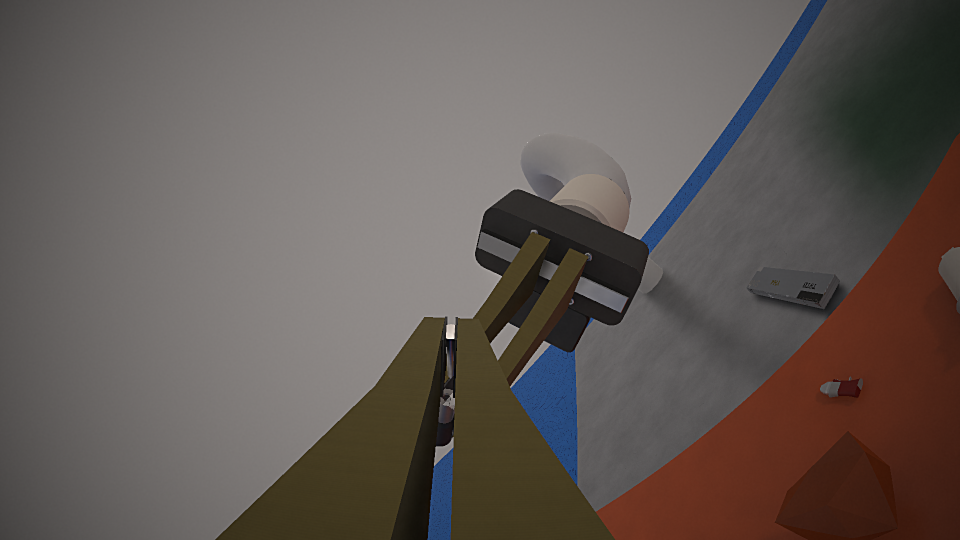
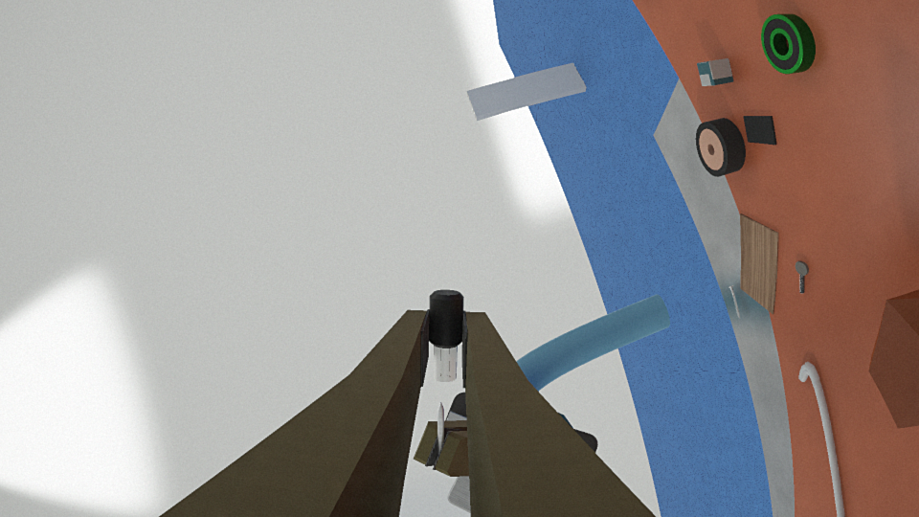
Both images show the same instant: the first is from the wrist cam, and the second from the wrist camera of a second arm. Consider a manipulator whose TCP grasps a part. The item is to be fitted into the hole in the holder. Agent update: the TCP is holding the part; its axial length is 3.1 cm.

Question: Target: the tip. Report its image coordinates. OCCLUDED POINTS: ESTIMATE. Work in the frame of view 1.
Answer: [450, 378]
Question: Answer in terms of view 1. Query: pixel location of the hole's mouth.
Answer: [447, 397]
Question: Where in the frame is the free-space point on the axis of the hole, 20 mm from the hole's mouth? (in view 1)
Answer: [455, 361]
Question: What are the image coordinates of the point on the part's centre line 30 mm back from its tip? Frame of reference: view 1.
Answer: [450, 333]
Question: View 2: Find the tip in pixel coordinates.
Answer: [441, 402]
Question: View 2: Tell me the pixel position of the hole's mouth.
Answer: [444, 377]
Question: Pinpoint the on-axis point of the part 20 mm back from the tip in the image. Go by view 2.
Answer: [440, 442]
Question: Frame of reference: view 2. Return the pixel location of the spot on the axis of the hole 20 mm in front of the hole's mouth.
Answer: [443, 429]
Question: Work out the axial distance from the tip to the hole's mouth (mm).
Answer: 8.3 mm
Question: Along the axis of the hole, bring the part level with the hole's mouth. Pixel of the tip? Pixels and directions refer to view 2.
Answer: [441, 379]
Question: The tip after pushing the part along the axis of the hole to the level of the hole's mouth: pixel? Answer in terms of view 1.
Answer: [447, 392]
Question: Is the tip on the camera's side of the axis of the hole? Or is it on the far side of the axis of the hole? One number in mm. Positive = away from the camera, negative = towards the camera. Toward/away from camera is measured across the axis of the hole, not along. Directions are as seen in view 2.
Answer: -2.0
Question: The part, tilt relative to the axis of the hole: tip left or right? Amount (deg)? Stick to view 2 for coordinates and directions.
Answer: Left, 1 degree
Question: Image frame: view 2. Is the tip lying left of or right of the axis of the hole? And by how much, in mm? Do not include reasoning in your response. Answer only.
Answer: Left, 1.1 mm
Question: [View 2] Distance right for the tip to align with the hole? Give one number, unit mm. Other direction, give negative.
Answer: 1.1
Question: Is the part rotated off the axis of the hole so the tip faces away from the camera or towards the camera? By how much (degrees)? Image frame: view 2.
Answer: Towards, 15 degrees
